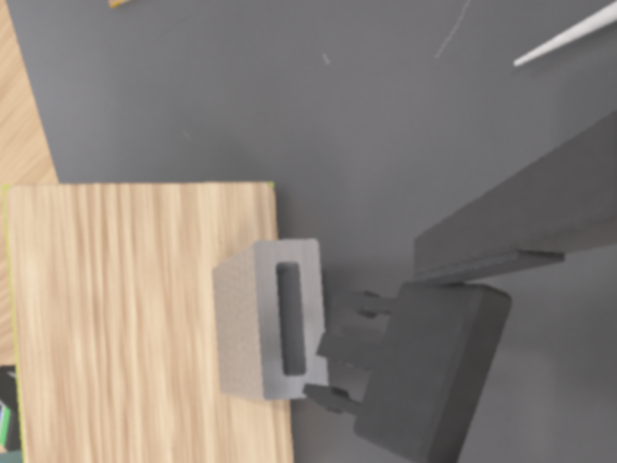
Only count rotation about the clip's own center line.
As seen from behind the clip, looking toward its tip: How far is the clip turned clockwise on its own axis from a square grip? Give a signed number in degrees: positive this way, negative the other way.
15.8
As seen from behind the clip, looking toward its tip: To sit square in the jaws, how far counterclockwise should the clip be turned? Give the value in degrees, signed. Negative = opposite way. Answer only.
15.8
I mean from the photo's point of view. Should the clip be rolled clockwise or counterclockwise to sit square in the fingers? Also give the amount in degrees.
Counterclockwise, 15.8°
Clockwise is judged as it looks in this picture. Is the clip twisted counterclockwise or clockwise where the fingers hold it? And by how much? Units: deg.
Clockwise, 15.8°
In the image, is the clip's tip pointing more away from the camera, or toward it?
Away
